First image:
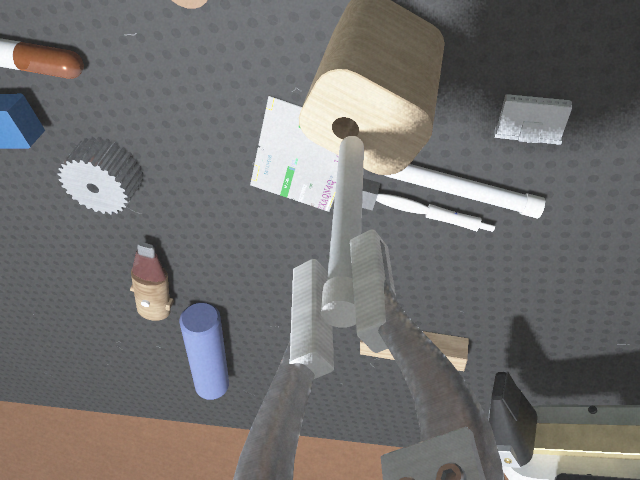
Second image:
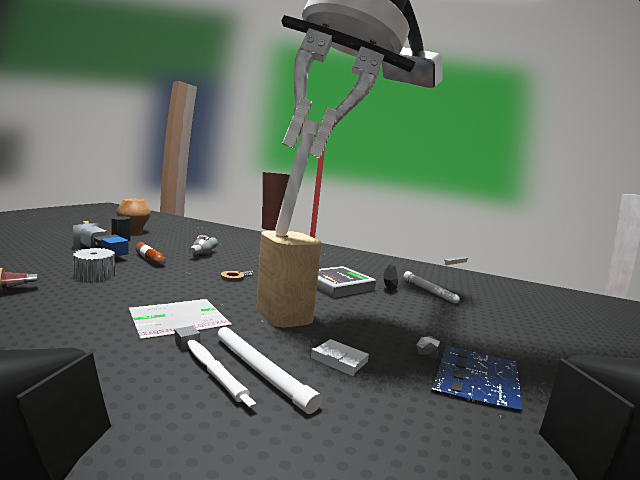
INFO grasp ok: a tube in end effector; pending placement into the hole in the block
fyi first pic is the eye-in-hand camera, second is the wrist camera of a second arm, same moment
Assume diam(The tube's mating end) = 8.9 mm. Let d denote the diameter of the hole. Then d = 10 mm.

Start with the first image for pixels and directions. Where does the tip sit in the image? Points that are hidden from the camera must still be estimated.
(352, 141)
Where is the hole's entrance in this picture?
(345, 128)
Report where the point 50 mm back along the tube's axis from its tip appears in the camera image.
(346, 233)
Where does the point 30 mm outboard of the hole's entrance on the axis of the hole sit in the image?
(328, 184)
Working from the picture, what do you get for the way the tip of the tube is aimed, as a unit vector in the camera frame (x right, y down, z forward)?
[0.08, -0.68, 0.73]
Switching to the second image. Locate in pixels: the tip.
(280, 236)
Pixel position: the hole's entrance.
(282, 235)
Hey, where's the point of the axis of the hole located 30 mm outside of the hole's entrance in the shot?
(286, 193)
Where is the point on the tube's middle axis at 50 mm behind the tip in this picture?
(299, 166)
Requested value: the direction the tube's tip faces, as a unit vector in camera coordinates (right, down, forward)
[-0.28, 0.94, 0.18]
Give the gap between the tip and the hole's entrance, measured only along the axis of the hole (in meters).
0.0003 m
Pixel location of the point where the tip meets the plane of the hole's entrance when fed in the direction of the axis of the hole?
(280, 236)
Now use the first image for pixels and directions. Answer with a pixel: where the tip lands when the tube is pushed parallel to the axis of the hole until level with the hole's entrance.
(352, 141)
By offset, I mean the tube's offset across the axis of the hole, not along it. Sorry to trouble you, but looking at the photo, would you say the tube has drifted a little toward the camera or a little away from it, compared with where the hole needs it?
away
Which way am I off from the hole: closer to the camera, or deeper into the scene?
Deeper into the scene.
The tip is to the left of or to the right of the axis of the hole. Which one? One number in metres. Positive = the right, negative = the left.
0.0037
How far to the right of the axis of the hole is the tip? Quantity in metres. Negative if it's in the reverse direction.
0.0037
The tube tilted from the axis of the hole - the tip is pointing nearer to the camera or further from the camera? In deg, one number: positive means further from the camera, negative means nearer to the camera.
7
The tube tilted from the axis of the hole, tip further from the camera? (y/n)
yes
